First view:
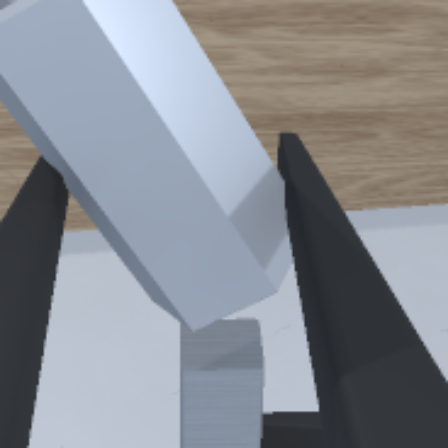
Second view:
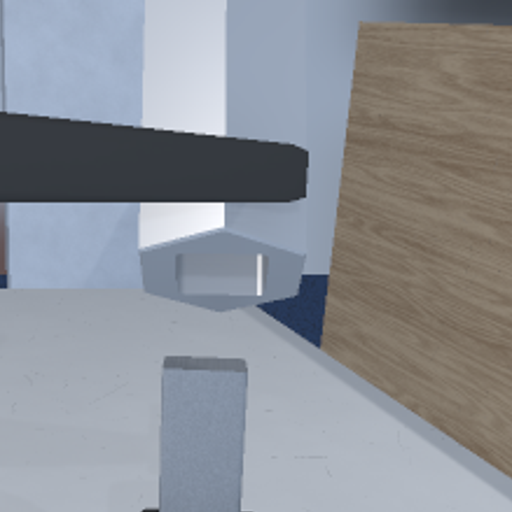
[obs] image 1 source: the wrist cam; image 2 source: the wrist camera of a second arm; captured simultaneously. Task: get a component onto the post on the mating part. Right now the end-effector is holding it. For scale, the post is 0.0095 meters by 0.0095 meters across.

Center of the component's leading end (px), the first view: x=231, y=265
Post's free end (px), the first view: x=221, y=343
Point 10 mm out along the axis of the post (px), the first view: x=222, y=272
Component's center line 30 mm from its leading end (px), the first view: x=85, y=53
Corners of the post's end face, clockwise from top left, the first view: x=179, y=319, x=259, y=318, x=265, y=369, x=180, y=370
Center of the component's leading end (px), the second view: x=221, y=275
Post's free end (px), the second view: x=205, y=363
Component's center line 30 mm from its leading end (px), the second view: x=224, y=32
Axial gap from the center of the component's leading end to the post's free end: 10 mm
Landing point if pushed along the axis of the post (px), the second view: x=218, y=365
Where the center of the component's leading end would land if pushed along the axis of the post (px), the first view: x=229, y=335
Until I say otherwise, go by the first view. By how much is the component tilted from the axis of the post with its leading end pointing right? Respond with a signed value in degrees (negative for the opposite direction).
30
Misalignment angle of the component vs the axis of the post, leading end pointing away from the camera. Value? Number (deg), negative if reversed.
4
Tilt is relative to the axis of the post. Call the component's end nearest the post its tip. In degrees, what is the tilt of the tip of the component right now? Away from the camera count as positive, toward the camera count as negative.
+4°
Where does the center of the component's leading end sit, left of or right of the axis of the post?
Right
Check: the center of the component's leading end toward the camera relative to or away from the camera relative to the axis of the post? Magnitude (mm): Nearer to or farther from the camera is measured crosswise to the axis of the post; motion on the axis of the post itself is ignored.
Away, 2 mm
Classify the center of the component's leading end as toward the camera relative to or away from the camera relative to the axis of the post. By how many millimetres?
Away, 2 mm
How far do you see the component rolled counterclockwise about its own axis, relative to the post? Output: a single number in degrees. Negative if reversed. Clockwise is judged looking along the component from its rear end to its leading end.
0
